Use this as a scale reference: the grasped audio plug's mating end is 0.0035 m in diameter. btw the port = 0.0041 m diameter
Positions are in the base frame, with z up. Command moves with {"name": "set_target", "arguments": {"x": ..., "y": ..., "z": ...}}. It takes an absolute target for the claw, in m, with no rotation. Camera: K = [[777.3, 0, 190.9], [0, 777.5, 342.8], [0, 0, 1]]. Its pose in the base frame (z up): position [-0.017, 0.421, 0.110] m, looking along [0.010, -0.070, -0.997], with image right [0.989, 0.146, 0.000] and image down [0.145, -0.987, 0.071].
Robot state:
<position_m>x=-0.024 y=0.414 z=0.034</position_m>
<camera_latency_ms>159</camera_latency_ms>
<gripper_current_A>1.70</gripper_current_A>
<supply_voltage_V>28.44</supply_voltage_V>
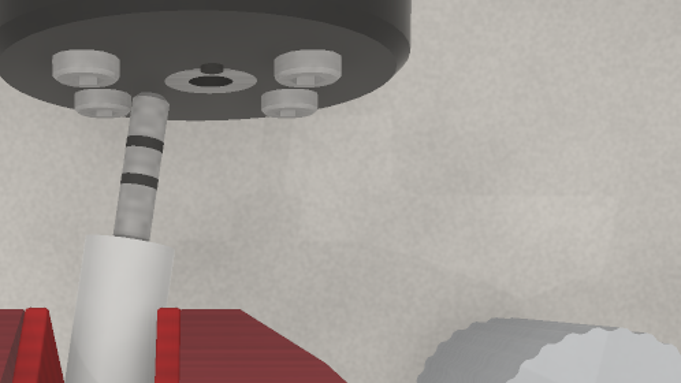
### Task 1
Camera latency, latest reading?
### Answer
159 ms
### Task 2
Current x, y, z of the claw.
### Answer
x=-0.024 y=0.414 z=0.034
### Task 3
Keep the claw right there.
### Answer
{"name": "set_target", "arguments": {"x": -0.024, "y": 0.414, "z": 0.034}}
